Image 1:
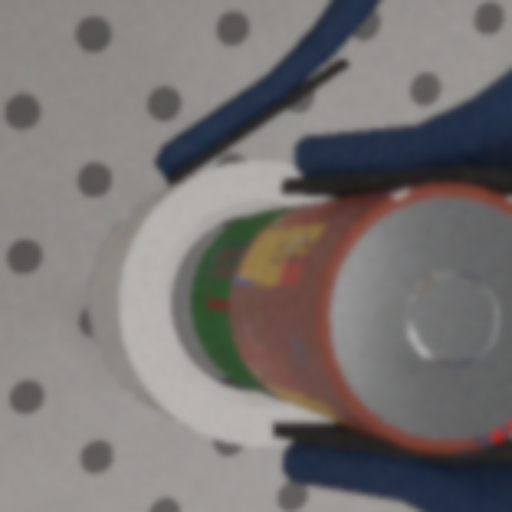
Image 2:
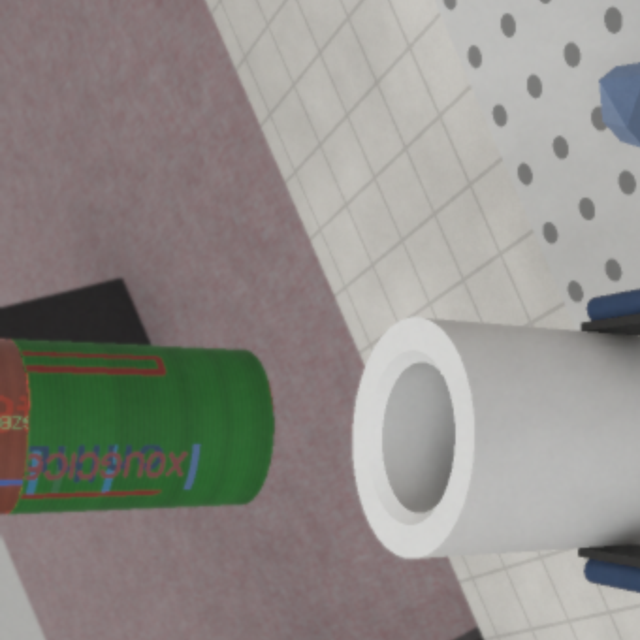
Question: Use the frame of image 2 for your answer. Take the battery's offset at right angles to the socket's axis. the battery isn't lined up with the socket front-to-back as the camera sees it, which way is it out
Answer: back, away from the camera

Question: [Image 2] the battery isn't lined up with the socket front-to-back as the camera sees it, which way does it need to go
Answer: forward, toward the camera

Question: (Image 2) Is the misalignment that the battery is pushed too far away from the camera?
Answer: Yes

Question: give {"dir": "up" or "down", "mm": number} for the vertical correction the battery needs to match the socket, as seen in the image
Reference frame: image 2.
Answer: {"dir": "down", "mm": 1}

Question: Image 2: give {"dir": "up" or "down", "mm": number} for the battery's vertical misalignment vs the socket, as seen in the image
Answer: {"dir": "up", "mm": 1}

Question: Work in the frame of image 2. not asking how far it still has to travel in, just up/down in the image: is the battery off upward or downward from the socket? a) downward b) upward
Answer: b
